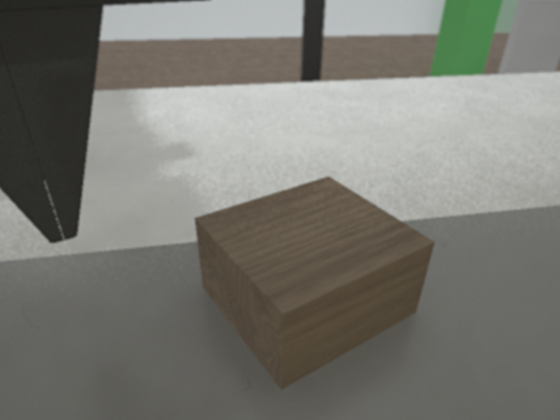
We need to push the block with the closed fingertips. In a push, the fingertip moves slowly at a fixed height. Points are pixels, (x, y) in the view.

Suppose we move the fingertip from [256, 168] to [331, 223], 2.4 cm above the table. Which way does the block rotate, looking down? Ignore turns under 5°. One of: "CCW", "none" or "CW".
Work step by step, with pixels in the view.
In the view, it goes mostly right.
The center of mass is at [308, 266]. Projected to the push's height, it's at [309, 251].
The push's line passes above the center of mass.
Pushing right, above the center of mass, turns it clockwise.
Answer: CW
